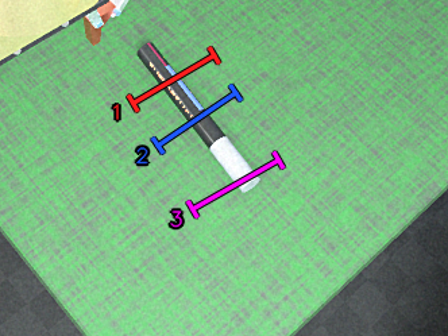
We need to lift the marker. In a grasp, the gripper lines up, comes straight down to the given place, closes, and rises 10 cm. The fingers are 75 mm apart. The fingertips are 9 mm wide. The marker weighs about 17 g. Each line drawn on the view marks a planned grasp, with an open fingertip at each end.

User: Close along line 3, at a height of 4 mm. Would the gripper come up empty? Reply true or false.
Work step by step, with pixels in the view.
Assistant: Open fingertips: [192, 209] and [278, 160]
Way in: clear.
The fingers overlap it by 12 mm from their tips.
Width at the pads: 15 mm
Once gripped, the pads press on it head-on.
Weight: about 17 g
Center of mass: [195, 114], 62 mm horizontally from the middle of where it's gripped
The pads can hold that.
Answer: false
